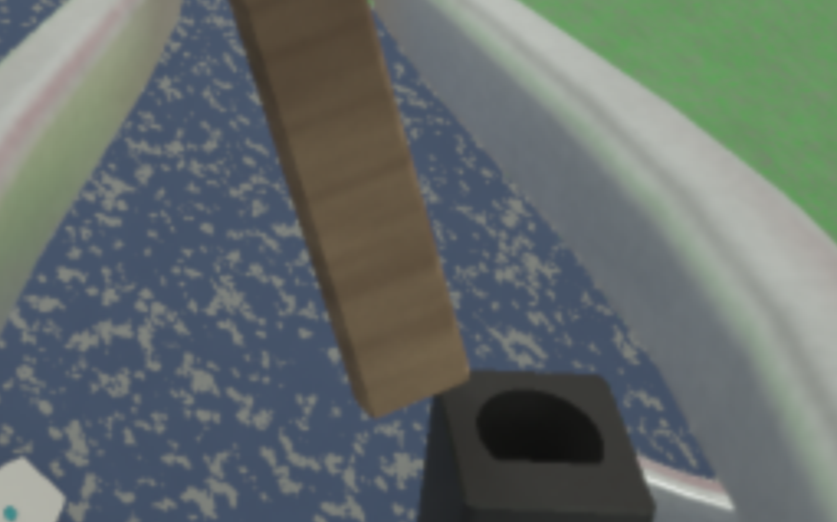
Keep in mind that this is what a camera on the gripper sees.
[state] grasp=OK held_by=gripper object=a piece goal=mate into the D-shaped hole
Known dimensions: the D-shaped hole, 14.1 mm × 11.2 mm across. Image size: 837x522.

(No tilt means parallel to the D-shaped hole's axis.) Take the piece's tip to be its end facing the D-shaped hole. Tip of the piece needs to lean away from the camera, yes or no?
No
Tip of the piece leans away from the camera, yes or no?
Yes
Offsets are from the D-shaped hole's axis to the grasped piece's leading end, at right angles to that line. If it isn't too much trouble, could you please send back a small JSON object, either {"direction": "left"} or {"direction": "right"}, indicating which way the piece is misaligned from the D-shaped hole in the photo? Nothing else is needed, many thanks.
{"direction": "left"}
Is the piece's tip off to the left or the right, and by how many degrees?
The right, 16°
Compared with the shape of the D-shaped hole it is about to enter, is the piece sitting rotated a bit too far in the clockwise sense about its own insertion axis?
No
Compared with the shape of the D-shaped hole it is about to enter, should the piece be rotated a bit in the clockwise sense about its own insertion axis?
Yes
